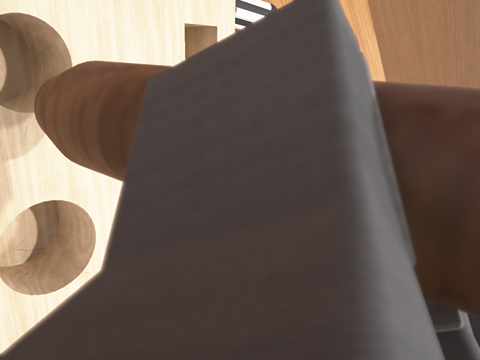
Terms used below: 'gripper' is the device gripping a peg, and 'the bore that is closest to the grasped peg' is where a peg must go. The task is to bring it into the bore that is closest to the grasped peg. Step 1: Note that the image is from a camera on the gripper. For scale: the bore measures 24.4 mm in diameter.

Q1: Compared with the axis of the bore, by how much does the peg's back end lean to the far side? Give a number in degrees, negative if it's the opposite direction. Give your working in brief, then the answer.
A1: If it were straight, the peg would be seen about 27° from end-on
It's seen about 27° from end-on
Its back end leans 27 - 27 = 0°
So: 0
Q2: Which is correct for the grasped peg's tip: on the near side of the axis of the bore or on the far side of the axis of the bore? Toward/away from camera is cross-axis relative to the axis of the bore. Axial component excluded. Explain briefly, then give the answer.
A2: Tip at (68, 109), bore at (26, 64)
Gap along the axis ≈ 15.0 mm
Pushed straight in, it lands at (41, 102)
Its miss has a component of 18.0 px to the far side
Scale that way ≈ 4.05 px/mm
Offset = 18.0 / 4.05 = 4.4 mm
So: Far side
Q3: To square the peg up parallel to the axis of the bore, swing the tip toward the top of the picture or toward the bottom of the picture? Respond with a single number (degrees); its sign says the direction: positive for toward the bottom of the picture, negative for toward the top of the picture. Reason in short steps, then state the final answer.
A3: Tip at (68, 109)
50 mm back along its center line: (214, 141)
If it were straight, that would be at (214, 141)
The difference has a component of 0.1 px toward the bottom of the picture
At about 5.92 px/mm, that's 0.1 / 5.92 = 0.0 mm
Its back end leans asin(0.0 / 50) = 0° that way
So: 0
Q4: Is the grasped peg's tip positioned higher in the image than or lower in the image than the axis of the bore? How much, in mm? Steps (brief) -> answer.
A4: Tip at (68, 109), bore at (26, 64)
Gap along the axis ≈ 15.0 mm
Pushed straight in, it lands at (41, 102)
Its miss has a component of 35.4 px toward the bottom of the picture
Scale that way ≈ 3.92 px/mm
Offset = 35.4 / 3.92 = 9.0 mm
So: 9.0 mm lower
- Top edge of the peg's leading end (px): (72, 75)
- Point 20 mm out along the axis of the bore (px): (64, 68)
